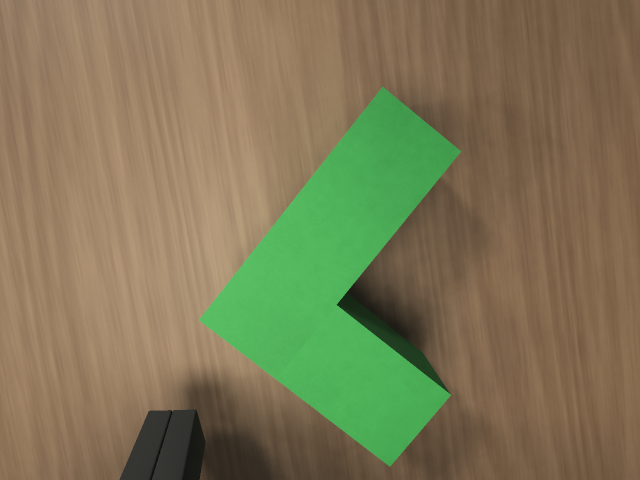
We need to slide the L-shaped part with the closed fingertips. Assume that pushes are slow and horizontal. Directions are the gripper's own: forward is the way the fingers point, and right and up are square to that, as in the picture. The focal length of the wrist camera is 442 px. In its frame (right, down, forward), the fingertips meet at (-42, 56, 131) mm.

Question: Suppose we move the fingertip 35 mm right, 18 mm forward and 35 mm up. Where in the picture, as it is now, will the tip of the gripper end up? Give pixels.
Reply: (291, 291)

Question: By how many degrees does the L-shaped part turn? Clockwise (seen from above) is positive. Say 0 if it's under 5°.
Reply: 12

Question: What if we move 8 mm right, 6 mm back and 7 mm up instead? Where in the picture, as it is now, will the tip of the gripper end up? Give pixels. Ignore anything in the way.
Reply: (197, 431)

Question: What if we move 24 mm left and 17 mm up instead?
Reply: (80, 390)
